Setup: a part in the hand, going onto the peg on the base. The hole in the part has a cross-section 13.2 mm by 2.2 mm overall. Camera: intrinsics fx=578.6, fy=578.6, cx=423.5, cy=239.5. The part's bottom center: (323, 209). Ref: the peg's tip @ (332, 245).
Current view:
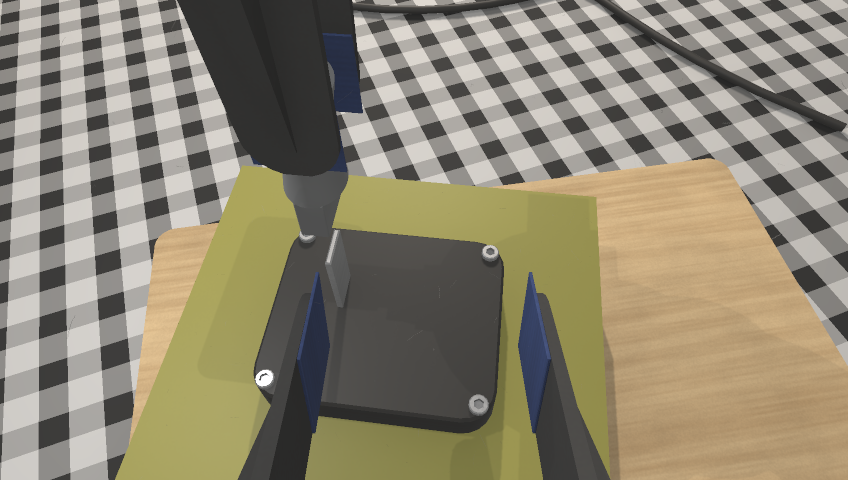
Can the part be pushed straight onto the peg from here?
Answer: Yes. It's lined up and straight, so guide it straight on.
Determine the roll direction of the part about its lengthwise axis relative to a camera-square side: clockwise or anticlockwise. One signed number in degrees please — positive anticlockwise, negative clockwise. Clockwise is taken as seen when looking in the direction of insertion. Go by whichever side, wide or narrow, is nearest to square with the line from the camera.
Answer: -23
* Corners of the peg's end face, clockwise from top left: (334, 230), (338, 230), (329, 262), (326, 262)
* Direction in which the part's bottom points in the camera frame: [-0.01, 0.57, 0.82]
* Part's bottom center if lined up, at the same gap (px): (322, 209)
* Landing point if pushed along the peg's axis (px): (332, 245)
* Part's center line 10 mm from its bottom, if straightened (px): (317, 186)
